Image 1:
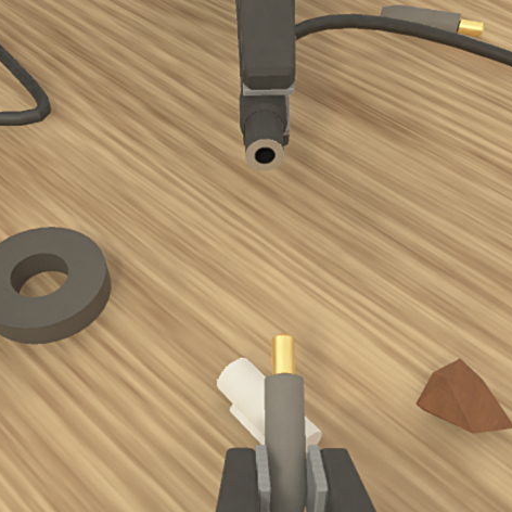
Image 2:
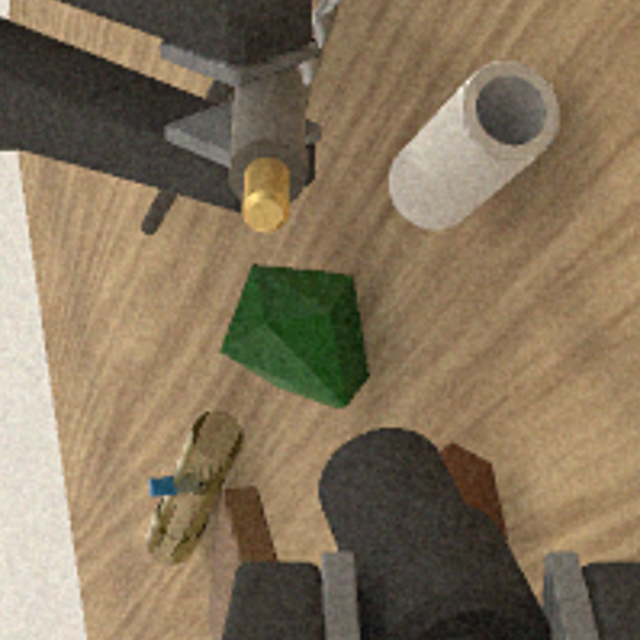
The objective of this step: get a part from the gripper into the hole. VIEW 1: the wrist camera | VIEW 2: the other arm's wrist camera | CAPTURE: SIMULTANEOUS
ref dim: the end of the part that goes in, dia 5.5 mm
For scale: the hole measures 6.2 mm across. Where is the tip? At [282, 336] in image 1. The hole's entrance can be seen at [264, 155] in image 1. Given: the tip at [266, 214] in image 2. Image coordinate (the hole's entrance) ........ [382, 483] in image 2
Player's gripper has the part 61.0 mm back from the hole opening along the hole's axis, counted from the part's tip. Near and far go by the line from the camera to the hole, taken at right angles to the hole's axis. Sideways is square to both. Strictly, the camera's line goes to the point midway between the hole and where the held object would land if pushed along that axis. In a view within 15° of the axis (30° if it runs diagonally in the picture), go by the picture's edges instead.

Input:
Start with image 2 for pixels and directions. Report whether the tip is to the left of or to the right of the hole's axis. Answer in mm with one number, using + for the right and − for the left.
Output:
0.5
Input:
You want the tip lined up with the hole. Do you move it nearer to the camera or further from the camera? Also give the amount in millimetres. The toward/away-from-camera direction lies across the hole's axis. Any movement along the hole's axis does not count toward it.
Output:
Nearer, 2.9 mm
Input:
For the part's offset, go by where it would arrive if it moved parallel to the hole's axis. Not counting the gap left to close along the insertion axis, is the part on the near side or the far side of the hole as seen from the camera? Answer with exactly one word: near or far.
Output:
far
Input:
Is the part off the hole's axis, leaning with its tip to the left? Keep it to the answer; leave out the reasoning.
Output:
Yes
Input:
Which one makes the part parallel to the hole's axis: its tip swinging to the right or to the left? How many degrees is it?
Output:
Right, 11°
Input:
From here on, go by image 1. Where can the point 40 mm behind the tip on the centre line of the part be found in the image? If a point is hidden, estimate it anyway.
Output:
[286, 502]
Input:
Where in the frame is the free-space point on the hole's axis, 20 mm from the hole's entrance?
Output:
[267, 207]
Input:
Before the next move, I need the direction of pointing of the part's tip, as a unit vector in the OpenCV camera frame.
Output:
[0.00, -0.96, 0.28]
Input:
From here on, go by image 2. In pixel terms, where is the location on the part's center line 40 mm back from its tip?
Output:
[270, 85]
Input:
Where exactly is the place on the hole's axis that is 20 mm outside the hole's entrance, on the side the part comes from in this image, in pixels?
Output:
[331, 370]
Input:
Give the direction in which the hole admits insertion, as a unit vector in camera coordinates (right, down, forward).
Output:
[0.19, 0.49, -0.85]
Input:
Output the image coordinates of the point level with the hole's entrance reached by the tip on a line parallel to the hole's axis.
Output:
[398, 506]
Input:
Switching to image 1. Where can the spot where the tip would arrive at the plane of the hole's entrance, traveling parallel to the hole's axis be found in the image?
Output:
[273, 159]
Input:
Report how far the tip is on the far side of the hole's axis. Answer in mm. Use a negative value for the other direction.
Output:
1.7
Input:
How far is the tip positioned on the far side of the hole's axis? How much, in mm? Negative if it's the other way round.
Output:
1.7
